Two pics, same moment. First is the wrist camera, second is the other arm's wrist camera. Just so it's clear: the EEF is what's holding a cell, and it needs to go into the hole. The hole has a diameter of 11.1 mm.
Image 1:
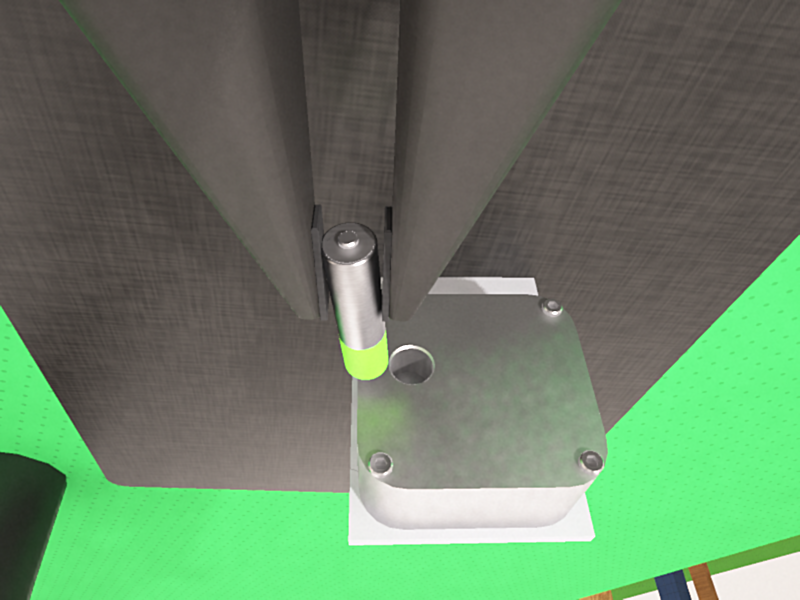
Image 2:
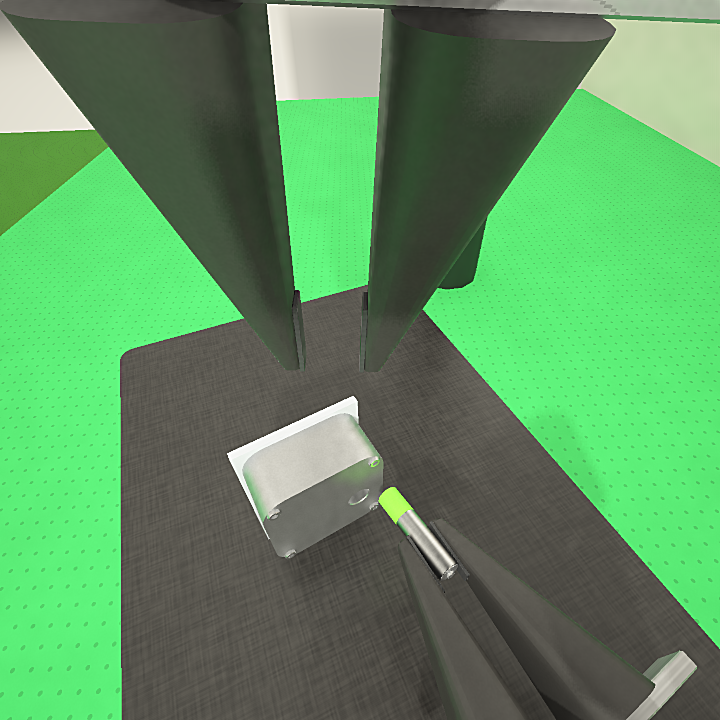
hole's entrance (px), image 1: (411,364)
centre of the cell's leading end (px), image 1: (366,361)
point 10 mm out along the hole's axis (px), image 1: (414,342)
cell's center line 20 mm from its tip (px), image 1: (359,315)
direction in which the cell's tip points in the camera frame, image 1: [0.03, 0.57, 0.82]
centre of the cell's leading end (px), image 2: (386,494)
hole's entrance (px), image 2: (359,497)
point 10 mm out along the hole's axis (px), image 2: (369,514)
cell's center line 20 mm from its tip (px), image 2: (413,527)
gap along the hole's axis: 7 mm
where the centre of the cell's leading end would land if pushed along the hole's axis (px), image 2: (379,482)
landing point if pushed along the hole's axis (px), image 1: (366,376)

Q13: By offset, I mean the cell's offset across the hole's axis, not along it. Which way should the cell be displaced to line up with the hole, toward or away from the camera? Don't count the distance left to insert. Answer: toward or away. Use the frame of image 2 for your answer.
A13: away

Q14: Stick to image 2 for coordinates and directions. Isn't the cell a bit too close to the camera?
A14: Yes

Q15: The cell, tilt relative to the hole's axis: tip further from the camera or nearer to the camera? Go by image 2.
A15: further

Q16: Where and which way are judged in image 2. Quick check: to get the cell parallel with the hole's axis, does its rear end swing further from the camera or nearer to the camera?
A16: further

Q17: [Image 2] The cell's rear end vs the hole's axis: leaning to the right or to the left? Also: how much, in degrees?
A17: 5° right

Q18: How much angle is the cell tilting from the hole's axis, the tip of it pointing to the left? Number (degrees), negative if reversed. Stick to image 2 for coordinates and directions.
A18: +5
